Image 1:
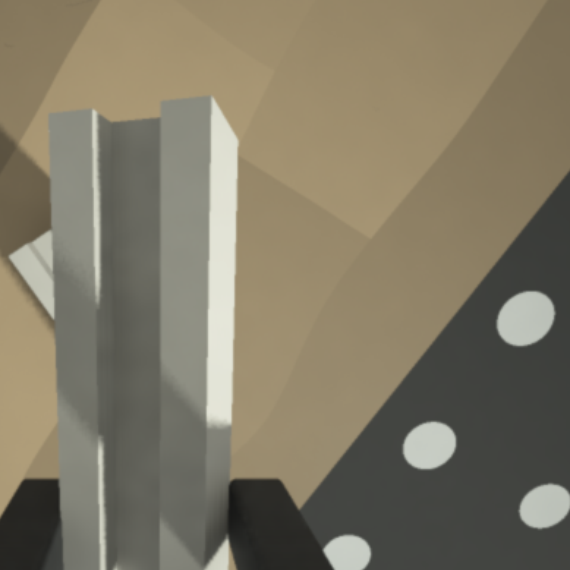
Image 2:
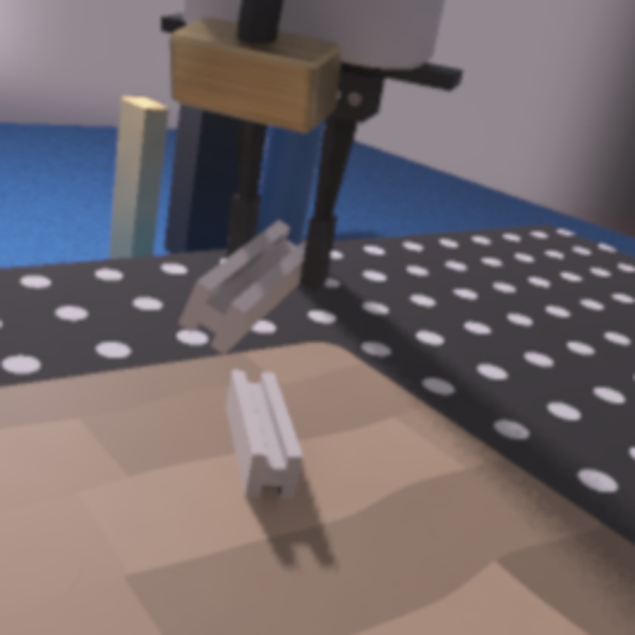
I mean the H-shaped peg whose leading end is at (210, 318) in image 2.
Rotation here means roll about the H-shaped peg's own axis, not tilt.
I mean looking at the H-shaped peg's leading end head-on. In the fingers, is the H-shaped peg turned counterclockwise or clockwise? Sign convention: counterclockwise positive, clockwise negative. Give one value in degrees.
-18.1
